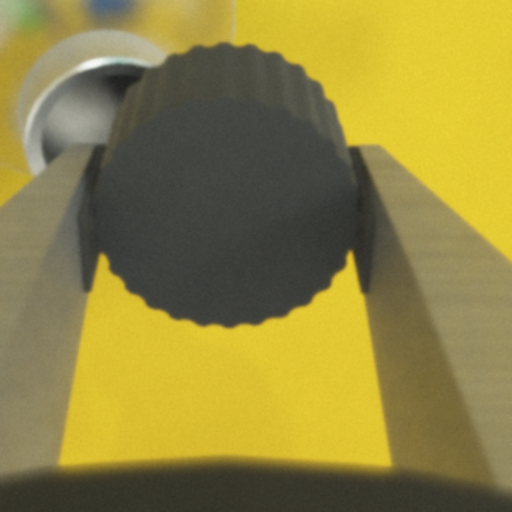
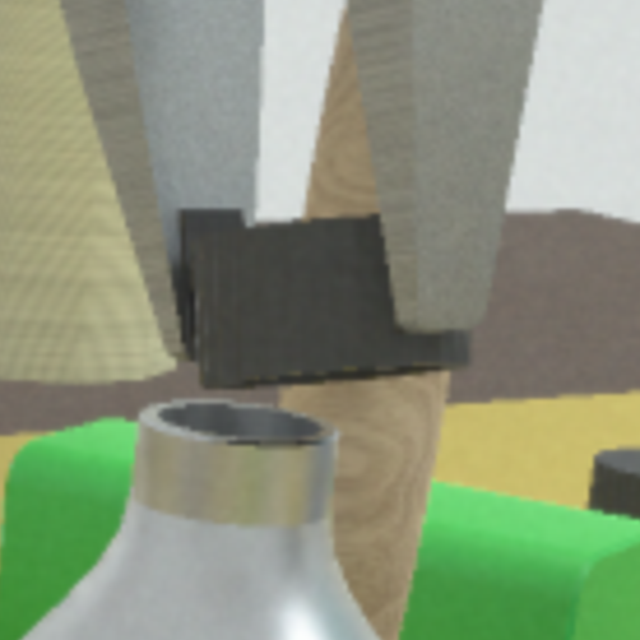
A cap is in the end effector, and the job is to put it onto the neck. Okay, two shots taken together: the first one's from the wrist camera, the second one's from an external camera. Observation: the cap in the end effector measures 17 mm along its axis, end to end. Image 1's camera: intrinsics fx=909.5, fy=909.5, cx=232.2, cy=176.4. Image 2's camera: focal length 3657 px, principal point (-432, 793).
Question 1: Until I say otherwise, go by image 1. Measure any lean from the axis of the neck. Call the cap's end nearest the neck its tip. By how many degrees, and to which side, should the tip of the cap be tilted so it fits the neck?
14° to the left
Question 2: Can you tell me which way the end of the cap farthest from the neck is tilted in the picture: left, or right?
Left
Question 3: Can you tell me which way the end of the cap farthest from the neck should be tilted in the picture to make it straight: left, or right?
Right
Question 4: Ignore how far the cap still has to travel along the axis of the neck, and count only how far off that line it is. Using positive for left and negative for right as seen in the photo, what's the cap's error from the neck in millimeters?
-13 mm
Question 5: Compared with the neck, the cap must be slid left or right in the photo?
Left
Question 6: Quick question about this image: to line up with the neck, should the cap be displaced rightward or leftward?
It should be displaced leftward.
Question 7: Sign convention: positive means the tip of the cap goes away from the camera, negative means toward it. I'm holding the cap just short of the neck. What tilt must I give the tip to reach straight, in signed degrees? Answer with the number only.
-9
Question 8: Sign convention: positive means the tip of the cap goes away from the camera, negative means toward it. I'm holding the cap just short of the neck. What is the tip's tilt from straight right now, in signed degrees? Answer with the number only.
9
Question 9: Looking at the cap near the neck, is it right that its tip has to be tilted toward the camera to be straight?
Yes
